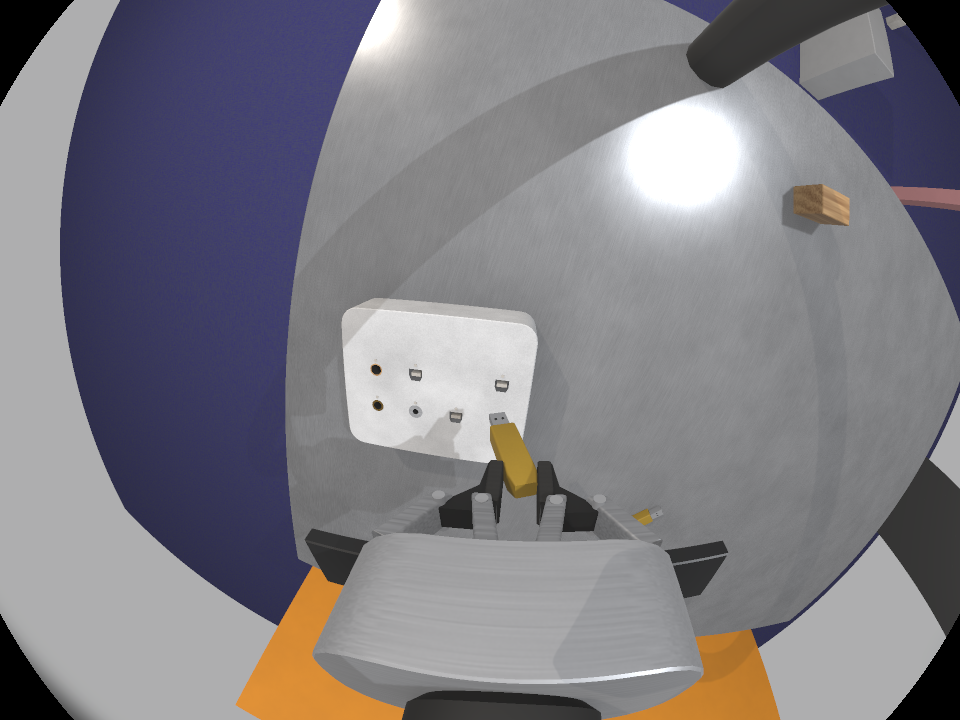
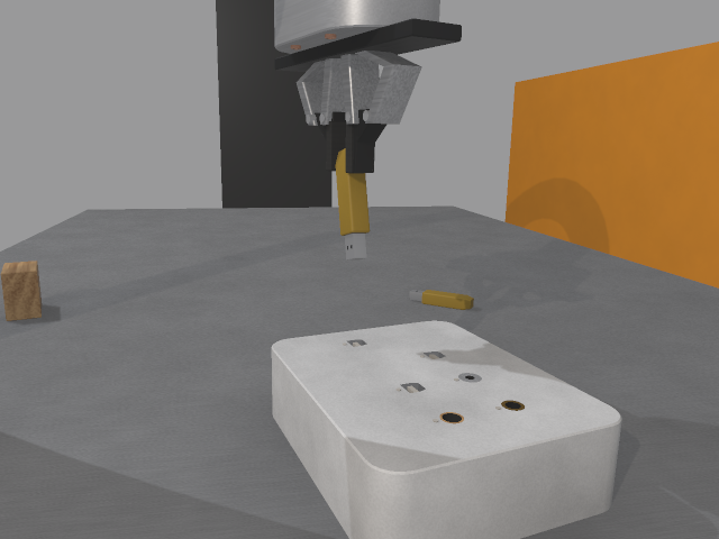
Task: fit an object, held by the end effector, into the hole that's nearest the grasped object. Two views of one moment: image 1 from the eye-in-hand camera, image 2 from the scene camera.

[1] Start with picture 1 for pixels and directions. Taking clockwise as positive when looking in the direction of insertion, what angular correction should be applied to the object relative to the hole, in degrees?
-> 7°
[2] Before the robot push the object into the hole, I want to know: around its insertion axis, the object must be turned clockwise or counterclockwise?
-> Clockwise
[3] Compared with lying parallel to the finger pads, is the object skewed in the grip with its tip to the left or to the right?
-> Left
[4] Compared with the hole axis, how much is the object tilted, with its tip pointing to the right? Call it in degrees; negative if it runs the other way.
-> -17
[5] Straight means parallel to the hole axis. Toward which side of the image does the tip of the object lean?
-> Left
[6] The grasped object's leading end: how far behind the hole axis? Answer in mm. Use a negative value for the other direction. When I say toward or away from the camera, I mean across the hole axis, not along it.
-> -1
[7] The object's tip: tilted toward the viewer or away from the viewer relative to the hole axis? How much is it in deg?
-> Toward, 1 degree
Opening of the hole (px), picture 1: (501, 386)
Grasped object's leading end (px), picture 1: (496, 418)
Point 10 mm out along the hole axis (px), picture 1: (500, 393)
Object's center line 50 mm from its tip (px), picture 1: (524, 486)
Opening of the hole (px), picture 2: (357, 342)
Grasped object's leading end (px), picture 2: (357, 259)
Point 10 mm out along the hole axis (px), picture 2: (357, 323)
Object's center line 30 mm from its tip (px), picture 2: (352, 196)
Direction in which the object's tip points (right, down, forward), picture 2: [0.07, 0.99, -0.08]
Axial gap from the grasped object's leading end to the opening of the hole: 42 mm
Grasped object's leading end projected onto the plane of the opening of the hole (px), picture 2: (355, 343)
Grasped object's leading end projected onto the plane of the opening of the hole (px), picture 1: (501, 384)
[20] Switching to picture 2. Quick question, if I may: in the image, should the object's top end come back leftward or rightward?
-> It should come back 5° rightward.
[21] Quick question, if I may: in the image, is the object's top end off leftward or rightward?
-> It is off 5° leftward.
